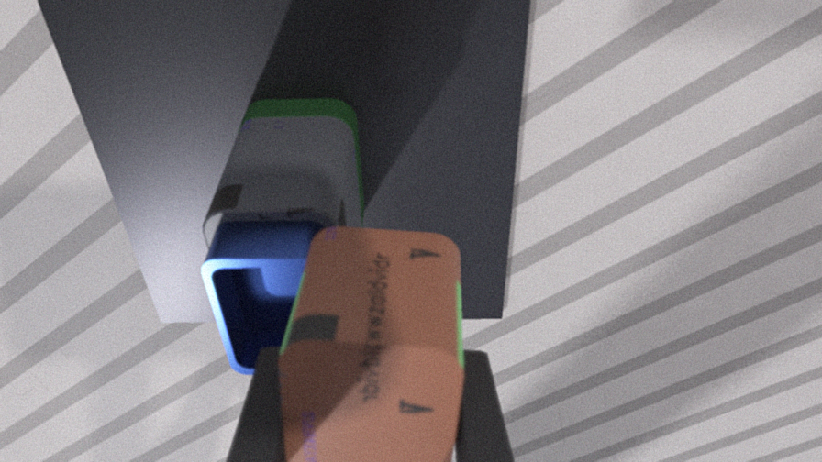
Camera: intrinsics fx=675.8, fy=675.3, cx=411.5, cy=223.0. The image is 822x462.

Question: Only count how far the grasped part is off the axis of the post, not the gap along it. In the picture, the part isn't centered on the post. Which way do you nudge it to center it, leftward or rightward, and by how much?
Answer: Leftward, 23.9 mm
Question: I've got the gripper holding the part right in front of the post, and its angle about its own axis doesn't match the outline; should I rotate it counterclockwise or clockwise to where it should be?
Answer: Rotate it 4.4° counterclockwise.
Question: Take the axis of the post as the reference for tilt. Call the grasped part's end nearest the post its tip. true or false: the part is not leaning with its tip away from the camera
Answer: false
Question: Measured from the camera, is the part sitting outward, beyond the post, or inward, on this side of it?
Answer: Inward
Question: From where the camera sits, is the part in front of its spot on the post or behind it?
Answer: in front
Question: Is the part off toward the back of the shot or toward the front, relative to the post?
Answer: Toward the front
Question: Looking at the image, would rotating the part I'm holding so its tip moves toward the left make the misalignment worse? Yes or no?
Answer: No
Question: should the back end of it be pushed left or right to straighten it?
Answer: right
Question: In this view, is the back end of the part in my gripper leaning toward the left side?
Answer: Yes
